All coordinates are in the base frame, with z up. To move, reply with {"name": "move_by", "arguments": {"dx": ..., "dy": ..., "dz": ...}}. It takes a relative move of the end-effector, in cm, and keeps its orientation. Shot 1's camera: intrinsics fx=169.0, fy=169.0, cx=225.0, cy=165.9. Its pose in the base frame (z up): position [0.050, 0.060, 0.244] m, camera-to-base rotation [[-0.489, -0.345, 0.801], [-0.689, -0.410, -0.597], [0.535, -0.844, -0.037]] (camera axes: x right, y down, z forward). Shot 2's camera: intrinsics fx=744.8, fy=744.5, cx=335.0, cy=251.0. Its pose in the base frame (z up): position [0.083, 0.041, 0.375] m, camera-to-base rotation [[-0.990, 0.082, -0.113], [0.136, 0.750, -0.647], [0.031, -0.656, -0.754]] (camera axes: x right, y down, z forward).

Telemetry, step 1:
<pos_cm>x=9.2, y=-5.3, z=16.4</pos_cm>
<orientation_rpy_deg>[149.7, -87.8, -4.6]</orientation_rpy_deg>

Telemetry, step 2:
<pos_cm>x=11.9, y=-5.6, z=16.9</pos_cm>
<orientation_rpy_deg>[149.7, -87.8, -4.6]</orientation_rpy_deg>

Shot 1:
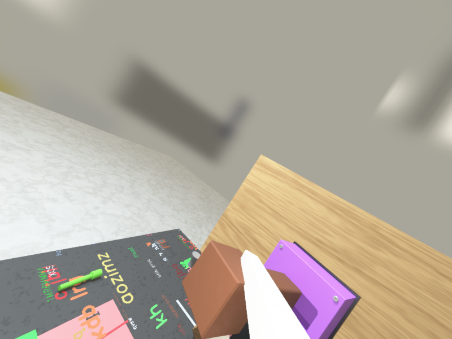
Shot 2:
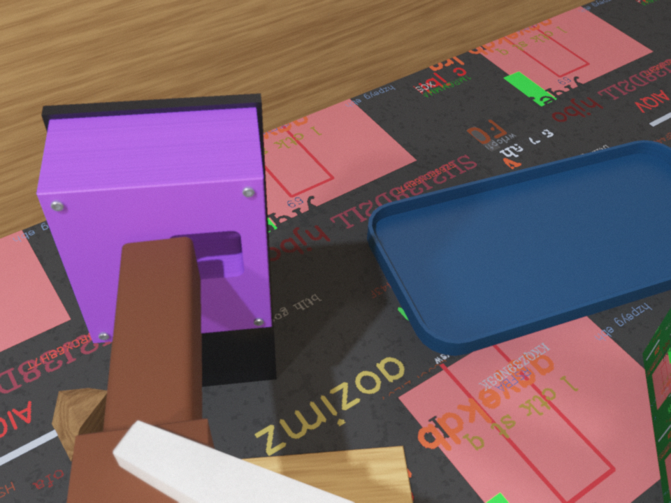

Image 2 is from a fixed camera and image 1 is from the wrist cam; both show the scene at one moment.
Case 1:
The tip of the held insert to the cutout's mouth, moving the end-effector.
{"name": "move_by", "arguments": {"dx": -1.7, "dy": -0.3, "dz": -0.2}}
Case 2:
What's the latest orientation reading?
[149.7, -87.8, -4.6]
